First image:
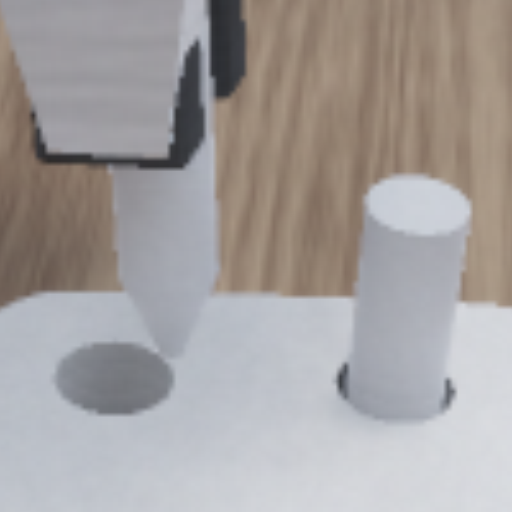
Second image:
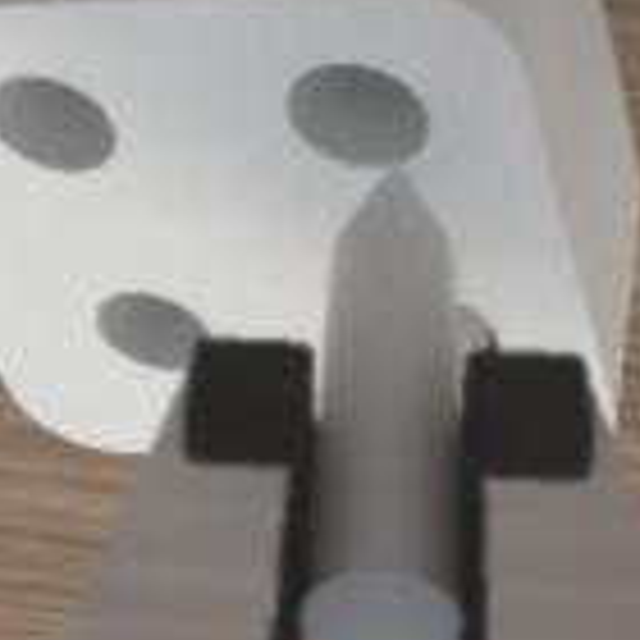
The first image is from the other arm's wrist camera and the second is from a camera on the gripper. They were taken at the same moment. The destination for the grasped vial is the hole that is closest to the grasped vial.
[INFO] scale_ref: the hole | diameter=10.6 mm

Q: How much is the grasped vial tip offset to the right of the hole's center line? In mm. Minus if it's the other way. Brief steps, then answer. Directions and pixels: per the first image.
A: Tip at (172, 352), hole at (114, 377)
Gap along the axis ≈ 1.5 mm
Pushed straight in, it lands at (171, 365)
Its miss has a component of 57.0 px right
Scale that way ≈ 11.27 px/mm
Offset = 57.0 / 11.27 = 5.1 mm
=> +5.1
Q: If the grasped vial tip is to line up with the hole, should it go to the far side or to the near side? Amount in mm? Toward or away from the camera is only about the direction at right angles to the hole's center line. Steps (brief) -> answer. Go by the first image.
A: The first image: tip at (172, 352), hole at (114, 377)
The second image: tip at (396, 181), hole at (357, 116)
Let g be the gap along the axis, d the offset away from the first image's camera, and s the offset to the right in the first image
s ≈ 5.1 mm
In the first image it looks 2.5 mm out along the axis: 0.78 g + 0.62 d - 0.01 s = 2.5
In the second image it looks 4.0 mm across the axis (right is positive): 0.91 d + 0.41 s = 4.0
Solving: g = 1.6 mm, d = 2.1 mm
=> near side, 2.1 mm
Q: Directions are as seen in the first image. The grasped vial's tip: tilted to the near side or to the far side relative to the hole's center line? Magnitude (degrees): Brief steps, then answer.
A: If it were straight, the grasped vial would be seen about 52° from end-on
It's seen about 63° from end-on
Its rear end leans 63 - 52 = 11° to the far side, so its tip points to the near side
=> near side, 11°
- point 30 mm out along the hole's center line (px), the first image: (121, 93)
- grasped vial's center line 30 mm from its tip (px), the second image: (384, 529)
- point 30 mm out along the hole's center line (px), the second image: (249, 480)
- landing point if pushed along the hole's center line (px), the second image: (400, 165)
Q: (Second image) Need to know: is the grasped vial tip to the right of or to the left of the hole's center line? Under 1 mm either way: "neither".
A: right
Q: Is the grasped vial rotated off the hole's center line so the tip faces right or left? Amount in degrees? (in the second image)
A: left, 8°
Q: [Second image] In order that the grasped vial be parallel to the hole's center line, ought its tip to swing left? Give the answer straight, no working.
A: no
